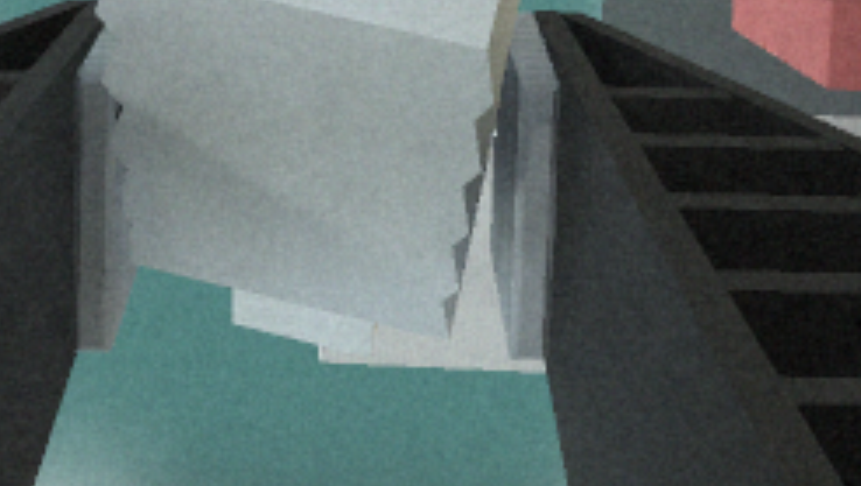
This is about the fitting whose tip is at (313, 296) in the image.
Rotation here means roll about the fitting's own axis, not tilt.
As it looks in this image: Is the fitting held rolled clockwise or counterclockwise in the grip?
clockwise
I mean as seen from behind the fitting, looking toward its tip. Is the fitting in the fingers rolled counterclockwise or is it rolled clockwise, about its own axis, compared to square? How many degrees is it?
clockwise, 12 degrees
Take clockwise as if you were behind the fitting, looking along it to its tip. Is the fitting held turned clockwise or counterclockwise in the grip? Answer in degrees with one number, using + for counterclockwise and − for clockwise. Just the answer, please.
-12
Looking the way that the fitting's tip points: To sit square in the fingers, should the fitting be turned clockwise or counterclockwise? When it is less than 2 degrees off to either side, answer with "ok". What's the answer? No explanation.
counterclockwise
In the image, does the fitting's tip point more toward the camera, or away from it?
away
